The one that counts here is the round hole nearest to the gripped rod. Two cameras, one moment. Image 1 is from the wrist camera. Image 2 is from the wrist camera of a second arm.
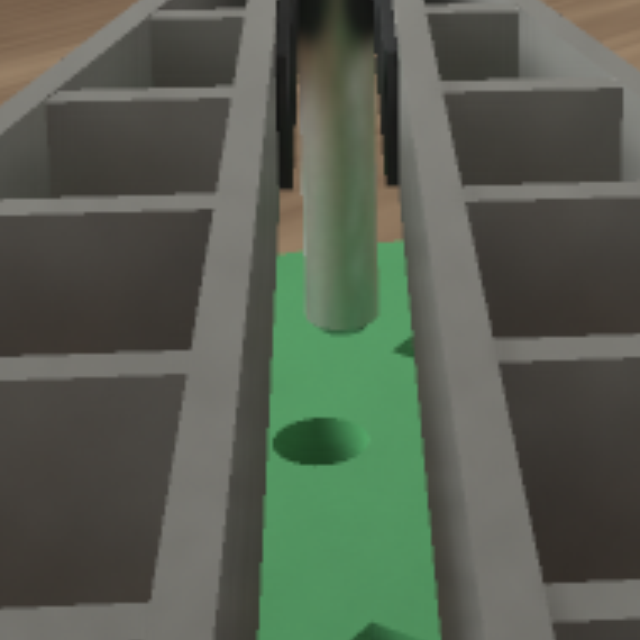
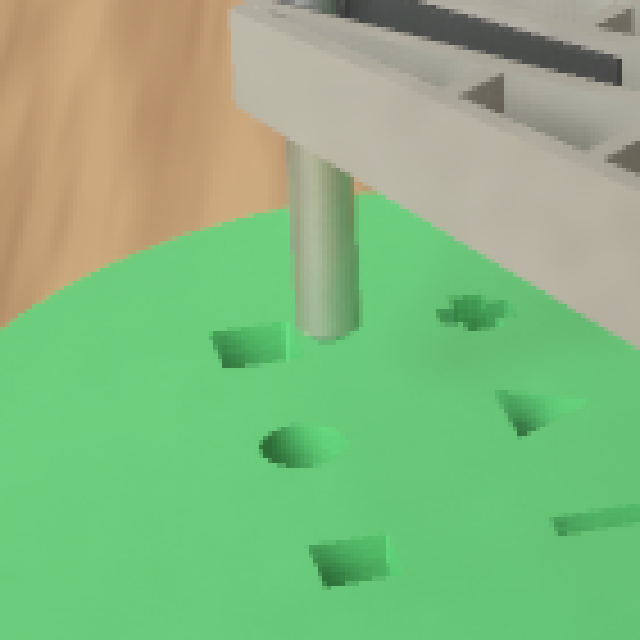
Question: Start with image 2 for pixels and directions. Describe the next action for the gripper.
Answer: Shift the gripped rod 3 mm to the left. Then guide it straight in.
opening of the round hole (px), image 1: (320, 441)
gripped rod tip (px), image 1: (342, 324)
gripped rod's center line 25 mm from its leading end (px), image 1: (336, 37)
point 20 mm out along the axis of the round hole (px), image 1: (315, 225)
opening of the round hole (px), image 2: (303, 445)
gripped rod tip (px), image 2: (328, 332)
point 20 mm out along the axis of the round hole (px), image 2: (292, 255)
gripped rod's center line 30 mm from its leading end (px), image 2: (313, 32)
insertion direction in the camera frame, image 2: [0.03, 0.90, 0.44]
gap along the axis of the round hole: 12 mm
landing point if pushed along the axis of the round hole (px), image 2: (334, 443)
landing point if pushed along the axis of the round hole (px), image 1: (345, 452)
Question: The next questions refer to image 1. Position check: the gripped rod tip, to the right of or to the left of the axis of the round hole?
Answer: right
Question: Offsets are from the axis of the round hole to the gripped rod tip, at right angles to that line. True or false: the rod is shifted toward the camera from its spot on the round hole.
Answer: True
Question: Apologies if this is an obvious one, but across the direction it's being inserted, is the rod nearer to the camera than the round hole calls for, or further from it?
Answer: nearer
